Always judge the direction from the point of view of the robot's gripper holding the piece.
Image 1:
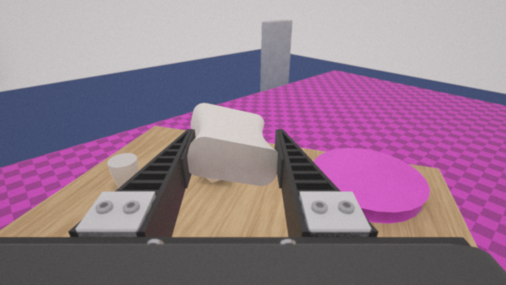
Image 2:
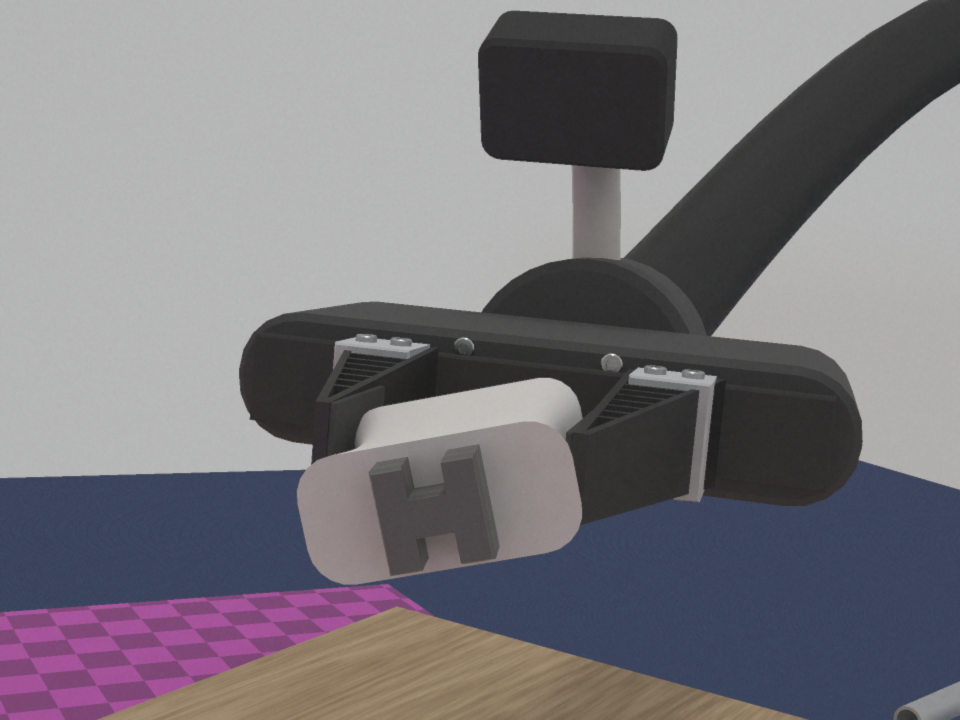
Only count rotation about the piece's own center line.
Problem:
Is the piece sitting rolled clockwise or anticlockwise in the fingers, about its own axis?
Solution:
clockwise
